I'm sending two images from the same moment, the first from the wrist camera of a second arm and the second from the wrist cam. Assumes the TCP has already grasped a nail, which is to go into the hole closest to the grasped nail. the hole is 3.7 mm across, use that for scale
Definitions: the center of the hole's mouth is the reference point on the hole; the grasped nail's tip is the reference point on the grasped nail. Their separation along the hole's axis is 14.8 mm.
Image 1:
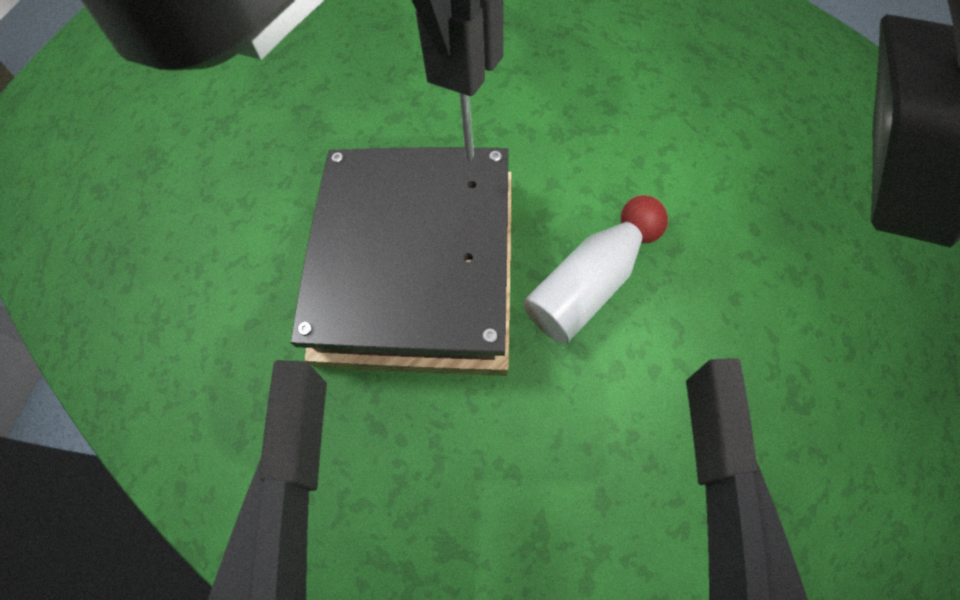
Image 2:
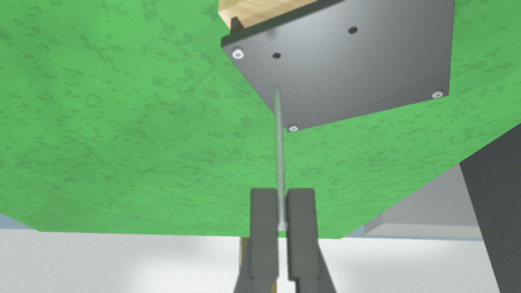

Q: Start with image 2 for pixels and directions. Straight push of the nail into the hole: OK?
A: Yes. It's lined up and straight, so guide it straight in.
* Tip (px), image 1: [470, 162]
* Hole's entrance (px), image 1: [472, 184]
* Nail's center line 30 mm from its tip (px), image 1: [465, 108]
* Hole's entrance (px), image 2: [276, 55]
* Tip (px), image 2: [277, 83]
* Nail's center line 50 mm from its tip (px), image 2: [281, 200]
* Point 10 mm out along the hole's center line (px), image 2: [277, 73]
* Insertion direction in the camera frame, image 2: [0.00, -0.88, 0.47]
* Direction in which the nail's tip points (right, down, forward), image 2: [0.00, -0.89, 0.46]
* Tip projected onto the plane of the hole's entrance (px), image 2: [276, 55]
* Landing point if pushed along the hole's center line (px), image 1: [471, 184]
